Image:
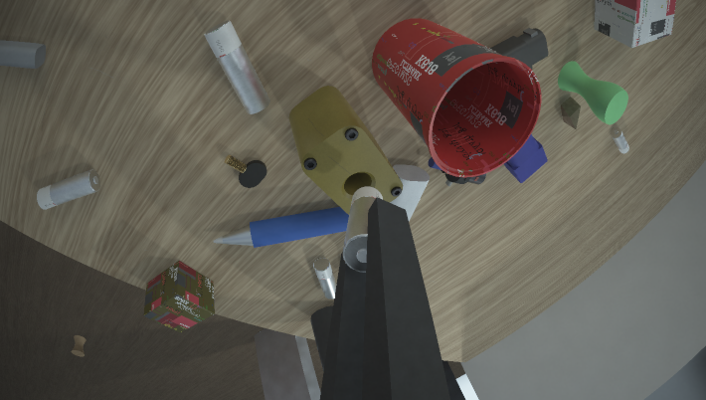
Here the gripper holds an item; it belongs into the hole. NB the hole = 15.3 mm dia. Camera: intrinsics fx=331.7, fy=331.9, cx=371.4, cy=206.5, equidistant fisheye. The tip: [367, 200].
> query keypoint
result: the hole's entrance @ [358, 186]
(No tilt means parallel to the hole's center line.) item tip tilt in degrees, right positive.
10
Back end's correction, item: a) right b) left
a
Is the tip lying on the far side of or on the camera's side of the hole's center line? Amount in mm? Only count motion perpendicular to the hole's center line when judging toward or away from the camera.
camera's side, 8.4 mm
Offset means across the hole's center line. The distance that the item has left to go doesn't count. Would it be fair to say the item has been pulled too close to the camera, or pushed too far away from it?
pulled
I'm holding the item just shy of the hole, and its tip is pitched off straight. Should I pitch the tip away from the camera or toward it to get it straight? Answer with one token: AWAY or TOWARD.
TOWARD
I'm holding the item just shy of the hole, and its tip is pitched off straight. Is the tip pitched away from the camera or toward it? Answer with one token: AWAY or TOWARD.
AWAY
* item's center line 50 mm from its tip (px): [364, 254]
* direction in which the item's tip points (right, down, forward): [0.01, -0.36, 0.93]
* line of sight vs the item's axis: 20°
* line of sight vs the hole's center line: 43°
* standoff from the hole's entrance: 20.5 mm
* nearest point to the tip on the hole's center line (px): [371, 212]
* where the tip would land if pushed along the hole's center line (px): [355, 174]
